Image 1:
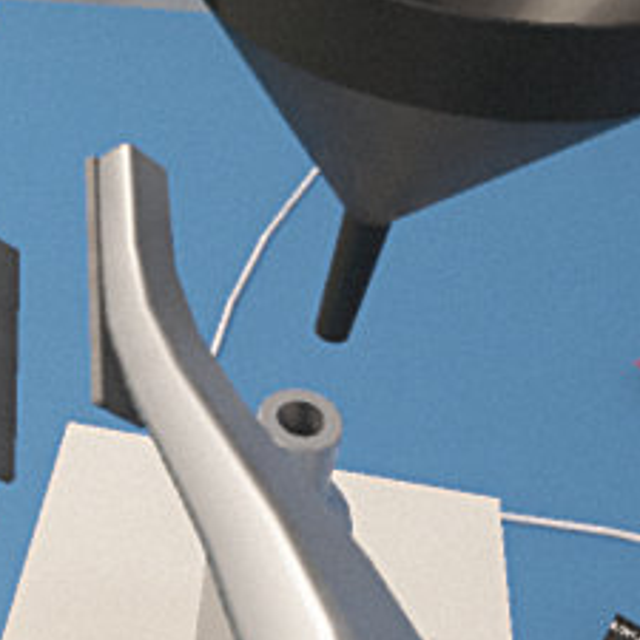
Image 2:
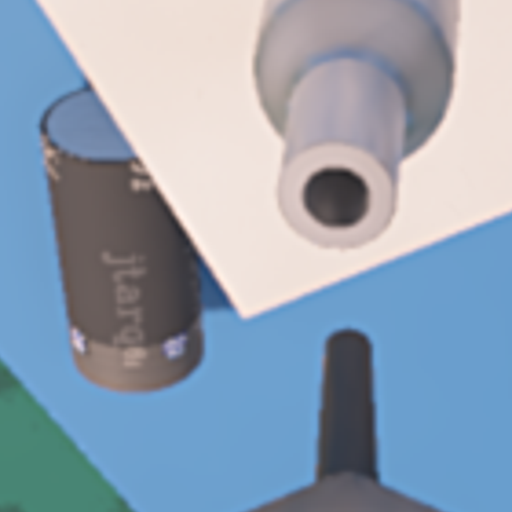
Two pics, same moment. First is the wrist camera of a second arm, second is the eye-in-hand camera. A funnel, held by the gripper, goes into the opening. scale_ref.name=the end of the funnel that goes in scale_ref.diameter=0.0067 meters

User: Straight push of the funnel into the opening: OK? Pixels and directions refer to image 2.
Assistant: Not yet. Swing the funnel's tail end 4 degrees to the left, pivoting on its tip. Shift the funnel 3.4 mm to the left and 2.1 mm nearer to the camera. Then push it straight in.
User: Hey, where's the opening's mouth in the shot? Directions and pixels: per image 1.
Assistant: [300, 418]
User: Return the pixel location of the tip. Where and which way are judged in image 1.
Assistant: [332, 330]
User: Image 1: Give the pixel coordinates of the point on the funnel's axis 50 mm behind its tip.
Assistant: [422, 43]
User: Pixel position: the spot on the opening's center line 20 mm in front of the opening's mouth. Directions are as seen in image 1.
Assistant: [317, 333]
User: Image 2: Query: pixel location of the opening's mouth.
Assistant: [336, 198]
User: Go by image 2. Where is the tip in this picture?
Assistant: [348, 349]
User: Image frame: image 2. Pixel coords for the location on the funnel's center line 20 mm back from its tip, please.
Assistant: [347, 472]
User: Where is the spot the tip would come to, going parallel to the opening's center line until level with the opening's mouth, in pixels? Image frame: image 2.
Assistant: [363, 218]
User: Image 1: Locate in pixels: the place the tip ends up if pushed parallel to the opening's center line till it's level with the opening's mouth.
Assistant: [309, 436]
